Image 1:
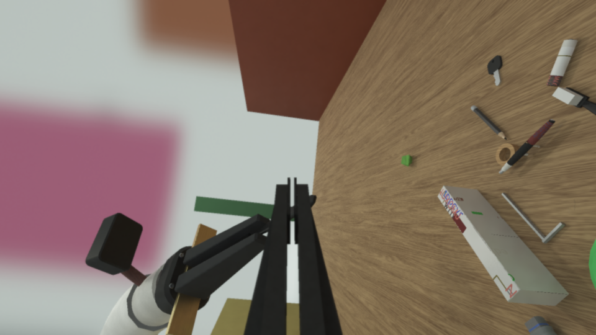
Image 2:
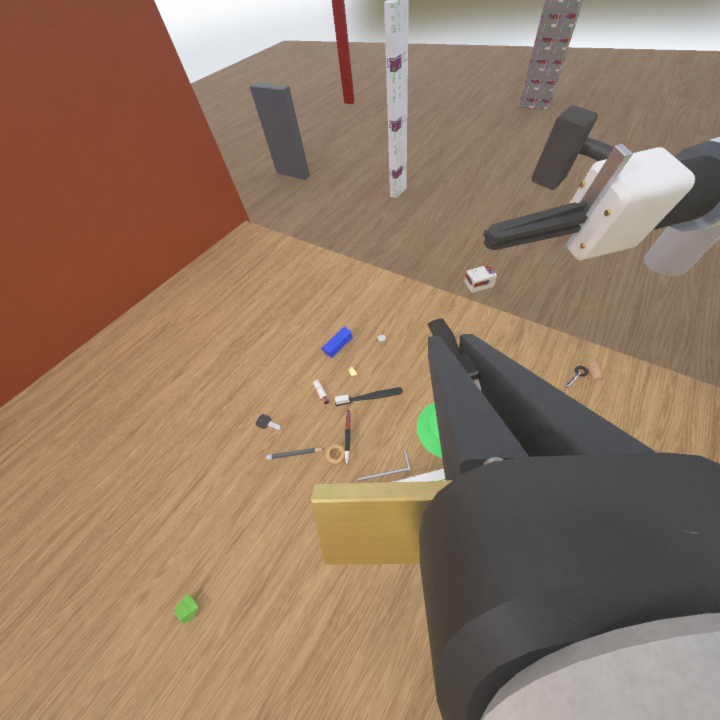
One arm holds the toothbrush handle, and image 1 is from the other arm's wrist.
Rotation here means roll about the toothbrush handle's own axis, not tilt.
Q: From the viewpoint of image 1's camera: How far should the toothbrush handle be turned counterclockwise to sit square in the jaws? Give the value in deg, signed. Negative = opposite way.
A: 15
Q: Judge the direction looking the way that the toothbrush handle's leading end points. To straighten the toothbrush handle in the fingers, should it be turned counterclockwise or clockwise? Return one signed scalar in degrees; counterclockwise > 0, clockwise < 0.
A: -15
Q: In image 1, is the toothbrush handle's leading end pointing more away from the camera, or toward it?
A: toward
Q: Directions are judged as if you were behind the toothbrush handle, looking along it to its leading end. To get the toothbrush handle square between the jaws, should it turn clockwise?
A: yes
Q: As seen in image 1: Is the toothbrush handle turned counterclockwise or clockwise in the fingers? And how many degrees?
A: clockwise, 15 degrees
